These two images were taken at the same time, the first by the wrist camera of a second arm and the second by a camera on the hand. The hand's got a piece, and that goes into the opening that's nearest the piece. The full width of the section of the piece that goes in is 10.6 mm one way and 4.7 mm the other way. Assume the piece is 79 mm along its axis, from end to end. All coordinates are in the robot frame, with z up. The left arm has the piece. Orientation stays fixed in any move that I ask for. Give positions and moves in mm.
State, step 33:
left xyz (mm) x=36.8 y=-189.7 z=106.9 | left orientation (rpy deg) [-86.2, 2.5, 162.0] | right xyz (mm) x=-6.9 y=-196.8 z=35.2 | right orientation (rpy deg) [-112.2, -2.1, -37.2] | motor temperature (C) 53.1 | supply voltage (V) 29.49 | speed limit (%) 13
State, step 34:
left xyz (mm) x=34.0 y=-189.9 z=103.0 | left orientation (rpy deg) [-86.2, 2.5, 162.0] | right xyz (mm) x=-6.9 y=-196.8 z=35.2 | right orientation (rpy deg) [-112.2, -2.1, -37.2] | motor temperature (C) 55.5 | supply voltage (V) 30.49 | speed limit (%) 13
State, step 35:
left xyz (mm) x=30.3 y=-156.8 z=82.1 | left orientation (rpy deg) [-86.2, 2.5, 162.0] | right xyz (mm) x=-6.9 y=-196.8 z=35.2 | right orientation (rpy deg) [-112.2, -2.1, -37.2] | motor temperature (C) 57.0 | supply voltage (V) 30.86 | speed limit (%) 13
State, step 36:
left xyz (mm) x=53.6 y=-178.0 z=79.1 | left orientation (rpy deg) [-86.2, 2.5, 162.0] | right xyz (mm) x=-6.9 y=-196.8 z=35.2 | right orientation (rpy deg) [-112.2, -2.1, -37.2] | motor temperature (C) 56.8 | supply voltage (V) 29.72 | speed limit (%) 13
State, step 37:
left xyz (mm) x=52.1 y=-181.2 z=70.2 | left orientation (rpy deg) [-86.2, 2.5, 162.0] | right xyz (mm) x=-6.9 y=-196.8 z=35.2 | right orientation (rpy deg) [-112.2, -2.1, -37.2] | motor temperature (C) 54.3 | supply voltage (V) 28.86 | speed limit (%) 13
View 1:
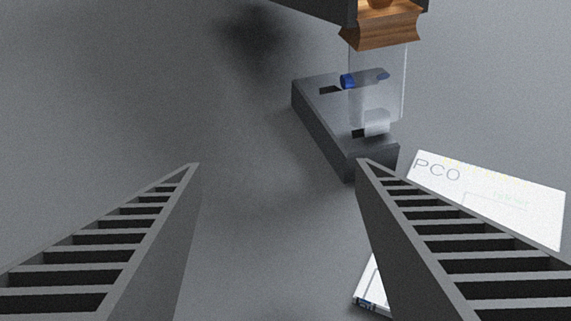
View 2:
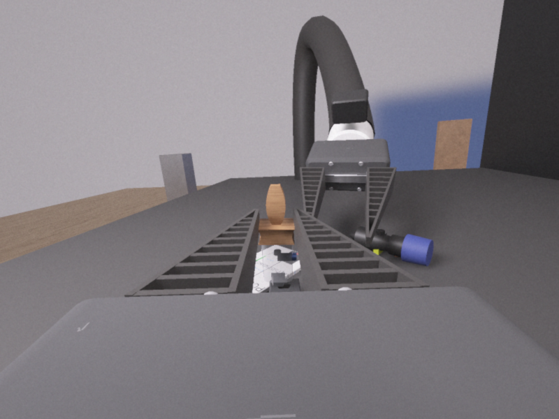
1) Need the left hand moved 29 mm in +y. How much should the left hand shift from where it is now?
x=0.0 y=29.0 z=0.0
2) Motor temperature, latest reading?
54.3 C
